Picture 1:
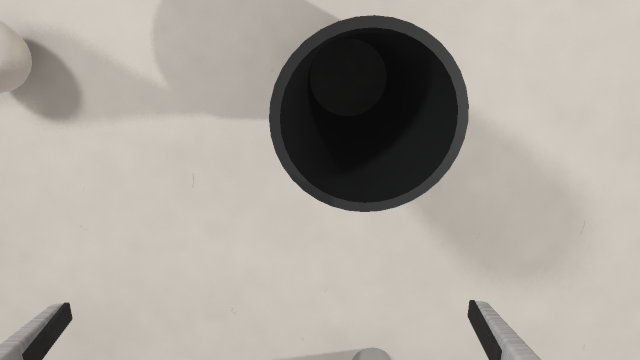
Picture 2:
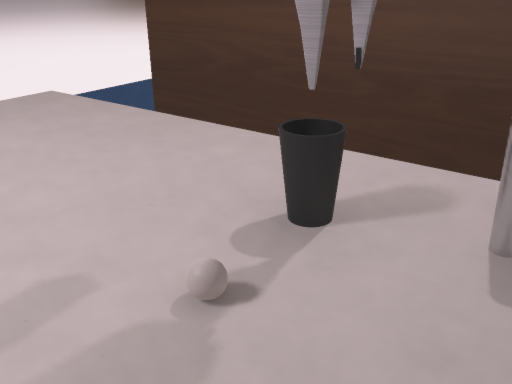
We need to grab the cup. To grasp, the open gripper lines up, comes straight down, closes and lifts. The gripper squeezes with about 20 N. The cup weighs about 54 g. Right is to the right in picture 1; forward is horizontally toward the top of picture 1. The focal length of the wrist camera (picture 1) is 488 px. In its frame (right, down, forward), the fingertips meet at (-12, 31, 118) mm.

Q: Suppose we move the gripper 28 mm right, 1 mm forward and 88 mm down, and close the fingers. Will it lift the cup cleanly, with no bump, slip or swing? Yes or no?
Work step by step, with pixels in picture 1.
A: Open fingertips: (238, 179) and (471, 179)
Their height above the table: 61 mm
Way in: clear.
The fingers overlap it by 34 mm from their tips.
They meet a corner or a slope.
That's too steep for friction to hold.
Answer: No
